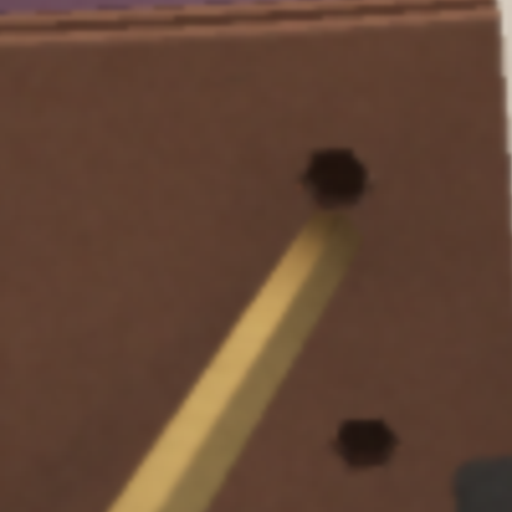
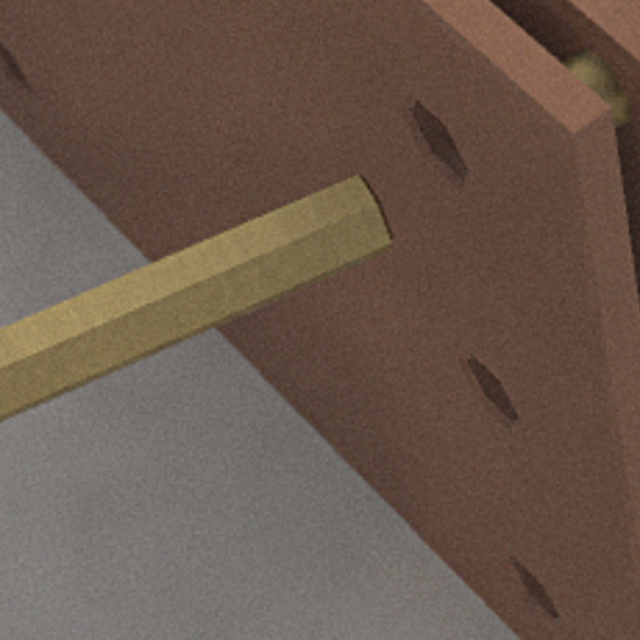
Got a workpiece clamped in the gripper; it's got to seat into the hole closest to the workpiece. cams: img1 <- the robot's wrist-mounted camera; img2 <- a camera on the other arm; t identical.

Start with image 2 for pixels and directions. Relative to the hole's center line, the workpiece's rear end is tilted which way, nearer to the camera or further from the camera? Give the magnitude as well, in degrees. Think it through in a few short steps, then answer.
If it were straight, the workpiece would be seen about 74° from end-on
It's seen about 82° from end-on
Its rear end leans 82 - 74 = 8° further from the camera, so its tip points nearer to the camera
Answer: 8° further
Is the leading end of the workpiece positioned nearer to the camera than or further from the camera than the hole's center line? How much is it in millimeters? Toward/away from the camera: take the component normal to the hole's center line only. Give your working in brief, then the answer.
Image 2: tip at (378, 210), hole at (434, 142)
Image 1: tip at (333, 236), hole at (336, 182)
Let g be the gap along the axis, d the offset away from image 2's camera, and s the offset downward in image 2
s ≈ 1.5 mm
In image 2 it looks 5.1 mm out along the axis: 0.95 g + 0.3 d = 5.1
In image 1 it looks 4.6 mm out along the axis: 0.39 g + 0.83 d + 0.41 s = 4.6
Solving: g = 4.5 mm, d = 2.7 mm
Answer: 2.7 mm further
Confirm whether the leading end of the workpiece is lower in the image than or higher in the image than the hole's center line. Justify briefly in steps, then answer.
Tip at (378, 210), hole at (434, 142)
Gap along the axis ≈ 4.6 mm
Pushed straight in, it lands at (438, 170)
Its miss has a component of 25.5 px toward the bottom of the picture
Scale that way ≈ 16.46 px/mm
Offset = 25.5 / 16.46 = 1.5 mm
Answer: Lower
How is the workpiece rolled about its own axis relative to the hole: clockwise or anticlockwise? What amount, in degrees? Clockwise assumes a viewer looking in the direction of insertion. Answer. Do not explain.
0°
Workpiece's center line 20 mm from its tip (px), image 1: (263, 348)
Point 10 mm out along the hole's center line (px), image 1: (331, 229)
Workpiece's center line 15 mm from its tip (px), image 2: (144, 312)
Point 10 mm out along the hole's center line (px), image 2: (299, 232)
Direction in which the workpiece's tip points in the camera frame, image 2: [0.85, -0.40, 0.33]
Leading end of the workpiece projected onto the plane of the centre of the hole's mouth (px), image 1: (335, 214)
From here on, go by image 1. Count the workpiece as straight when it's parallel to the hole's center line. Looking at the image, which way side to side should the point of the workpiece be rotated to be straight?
Left
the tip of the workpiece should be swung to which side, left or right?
left
